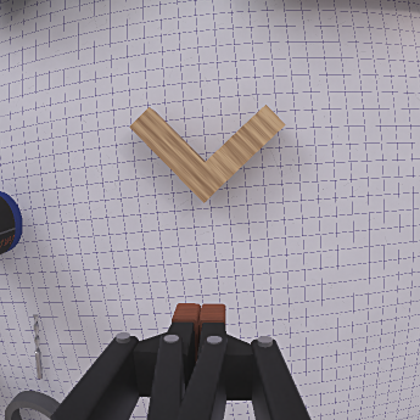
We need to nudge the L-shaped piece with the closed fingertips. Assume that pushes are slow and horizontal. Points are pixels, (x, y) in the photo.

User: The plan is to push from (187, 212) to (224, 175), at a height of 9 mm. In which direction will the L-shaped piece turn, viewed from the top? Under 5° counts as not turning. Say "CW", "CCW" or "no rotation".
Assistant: CCW
